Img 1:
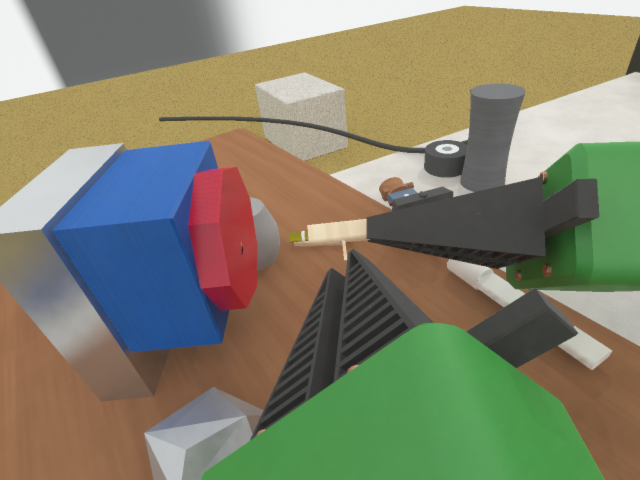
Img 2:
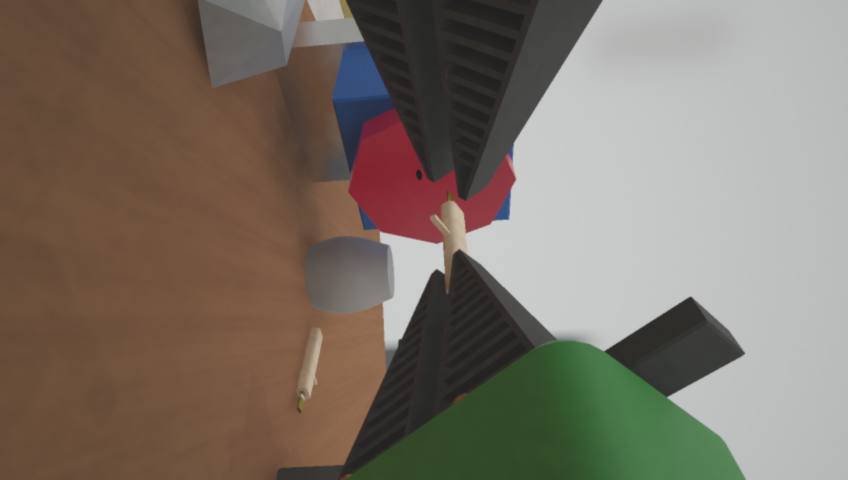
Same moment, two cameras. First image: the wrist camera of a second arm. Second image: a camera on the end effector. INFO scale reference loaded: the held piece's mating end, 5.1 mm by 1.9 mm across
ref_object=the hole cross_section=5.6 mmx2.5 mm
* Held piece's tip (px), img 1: (289, 237)
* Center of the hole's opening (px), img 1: (242, 250)
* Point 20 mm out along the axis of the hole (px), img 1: (281, 246)
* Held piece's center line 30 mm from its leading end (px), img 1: (354, 230)
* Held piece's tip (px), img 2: (450, 194)
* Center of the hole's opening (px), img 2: (419, 175)
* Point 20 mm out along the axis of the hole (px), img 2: (419, 206)
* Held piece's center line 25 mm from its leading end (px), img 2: (454, 243)
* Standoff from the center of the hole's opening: 26 mm
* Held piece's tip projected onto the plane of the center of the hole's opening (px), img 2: (447, 153)
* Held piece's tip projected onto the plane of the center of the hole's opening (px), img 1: (233, 243)

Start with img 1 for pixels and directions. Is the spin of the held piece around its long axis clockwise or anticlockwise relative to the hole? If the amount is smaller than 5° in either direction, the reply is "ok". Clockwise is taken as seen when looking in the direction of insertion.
Anticlockwise

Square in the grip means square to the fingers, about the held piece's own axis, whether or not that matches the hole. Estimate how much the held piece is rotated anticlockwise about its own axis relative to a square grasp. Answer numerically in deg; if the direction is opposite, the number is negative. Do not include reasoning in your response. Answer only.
-16

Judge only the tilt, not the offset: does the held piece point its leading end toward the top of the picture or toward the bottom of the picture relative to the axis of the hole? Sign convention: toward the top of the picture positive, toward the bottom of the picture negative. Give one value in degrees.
0

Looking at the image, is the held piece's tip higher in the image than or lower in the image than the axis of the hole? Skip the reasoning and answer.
Higher

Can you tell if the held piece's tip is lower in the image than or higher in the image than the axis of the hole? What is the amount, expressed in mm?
Higher, 4 mm

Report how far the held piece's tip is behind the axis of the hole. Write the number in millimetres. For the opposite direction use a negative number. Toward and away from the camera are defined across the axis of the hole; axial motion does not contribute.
-16

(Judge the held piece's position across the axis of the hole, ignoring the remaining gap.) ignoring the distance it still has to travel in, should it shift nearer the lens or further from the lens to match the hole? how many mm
further from the lens, 16 mm

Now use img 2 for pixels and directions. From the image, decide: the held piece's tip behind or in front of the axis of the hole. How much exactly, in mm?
In front, 11 mm

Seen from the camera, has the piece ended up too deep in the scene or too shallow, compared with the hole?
Too shallow
